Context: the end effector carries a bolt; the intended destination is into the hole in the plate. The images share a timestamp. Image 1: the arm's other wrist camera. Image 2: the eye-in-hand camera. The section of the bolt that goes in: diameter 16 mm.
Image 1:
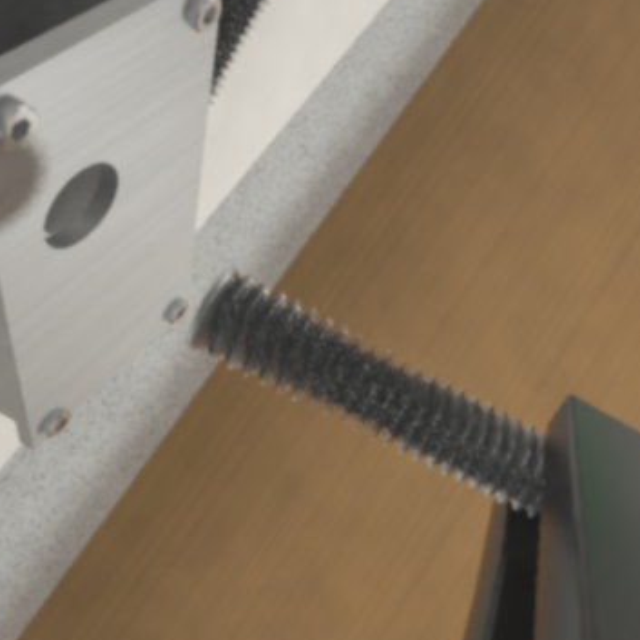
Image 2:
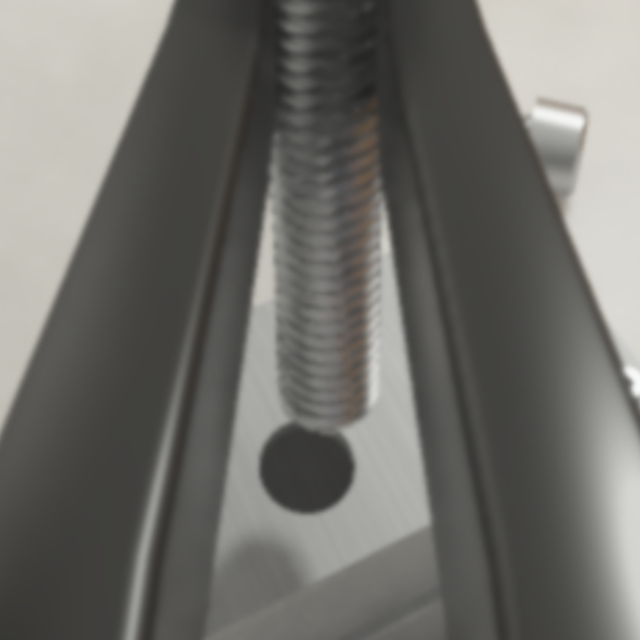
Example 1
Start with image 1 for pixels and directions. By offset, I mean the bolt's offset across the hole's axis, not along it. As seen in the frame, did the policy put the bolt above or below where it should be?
Below
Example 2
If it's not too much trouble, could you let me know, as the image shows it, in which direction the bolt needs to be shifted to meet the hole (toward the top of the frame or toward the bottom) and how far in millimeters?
Toward the top of the frame, 3 mm
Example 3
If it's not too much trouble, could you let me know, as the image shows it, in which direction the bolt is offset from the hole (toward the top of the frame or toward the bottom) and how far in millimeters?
Toward the bottom of the frame, 3 mm
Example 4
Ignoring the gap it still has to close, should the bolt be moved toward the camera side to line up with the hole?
Yes
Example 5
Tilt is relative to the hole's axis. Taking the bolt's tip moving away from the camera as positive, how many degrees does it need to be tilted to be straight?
6°
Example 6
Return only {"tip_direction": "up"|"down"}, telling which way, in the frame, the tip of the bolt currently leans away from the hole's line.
{"tip_direction": "down"}
